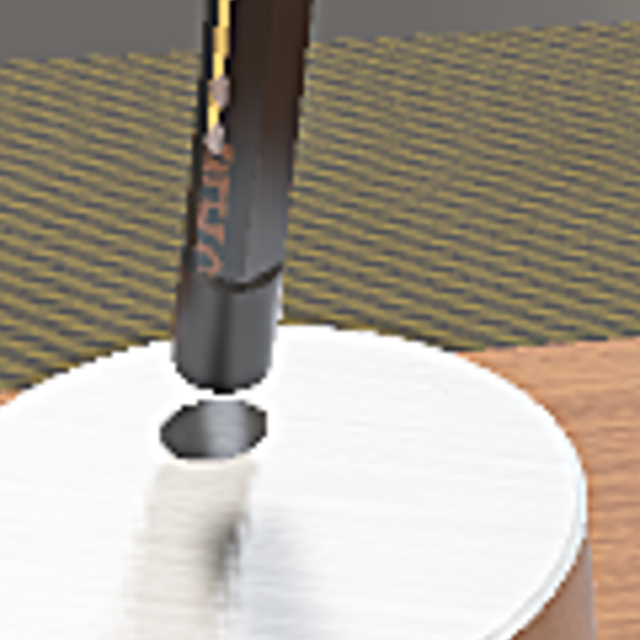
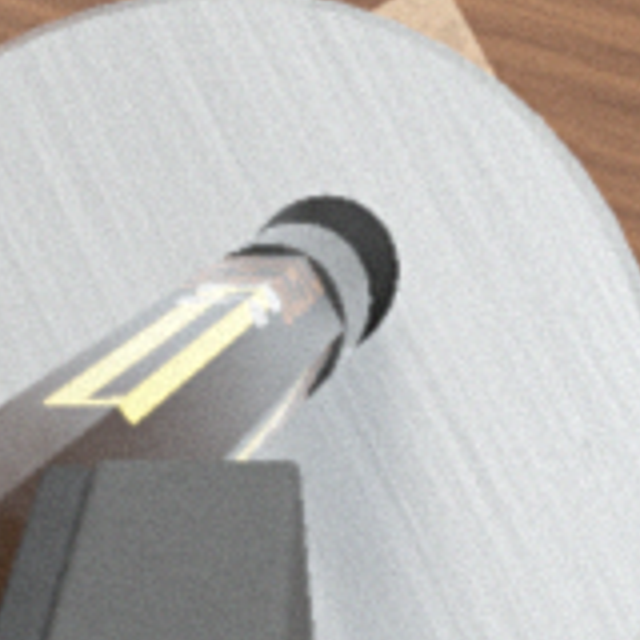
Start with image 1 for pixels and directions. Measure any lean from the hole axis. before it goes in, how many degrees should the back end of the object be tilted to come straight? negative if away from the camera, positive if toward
-13°

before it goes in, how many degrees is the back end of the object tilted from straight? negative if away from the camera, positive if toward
+13°

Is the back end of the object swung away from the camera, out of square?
No

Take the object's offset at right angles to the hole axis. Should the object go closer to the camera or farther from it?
Farther

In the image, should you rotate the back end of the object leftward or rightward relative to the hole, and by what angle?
Leftward, 9°

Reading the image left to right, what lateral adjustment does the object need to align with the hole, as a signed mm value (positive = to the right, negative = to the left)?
-1.3 mm
